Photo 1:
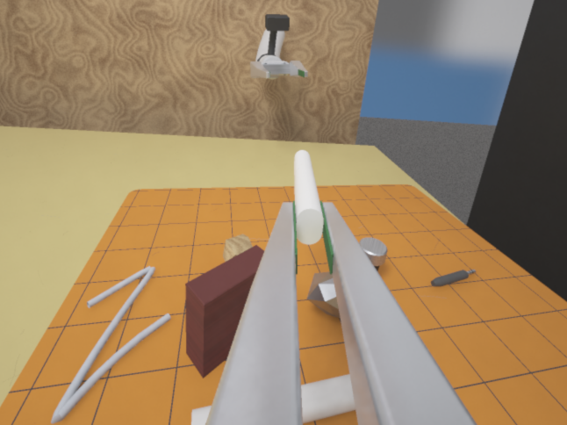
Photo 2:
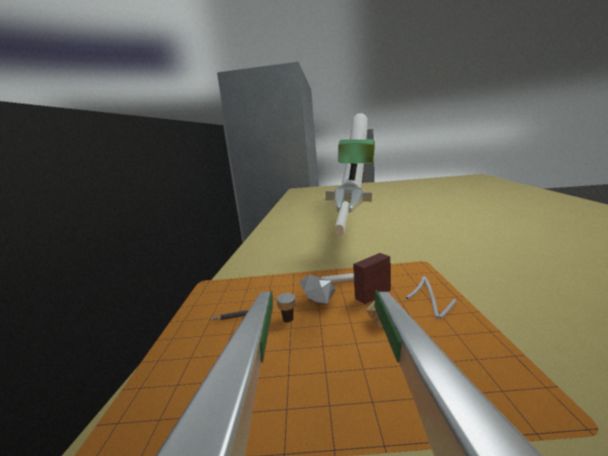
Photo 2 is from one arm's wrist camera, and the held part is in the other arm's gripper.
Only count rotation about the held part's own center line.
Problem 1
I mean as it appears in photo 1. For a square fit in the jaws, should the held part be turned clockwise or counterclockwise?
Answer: Counterclockwise
